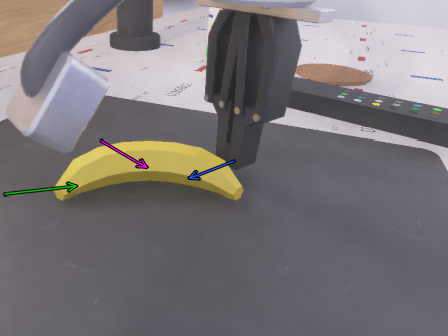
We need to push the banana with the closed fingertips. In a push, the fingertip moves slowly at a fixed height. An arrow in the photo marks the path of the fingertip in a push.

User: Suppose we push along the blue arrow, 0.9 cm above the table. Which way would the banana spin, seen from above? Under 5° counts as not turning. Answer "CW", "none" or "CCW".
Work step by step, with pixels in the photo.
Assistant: The push goes from (234, 160) to (189, 178).
In the photo, it goes mostly left.
The center of mass is at (149, 166).
The push's line passes below the center of mass.
Pushing left, below the center of mass, turns it clockwise.
Answer: CW
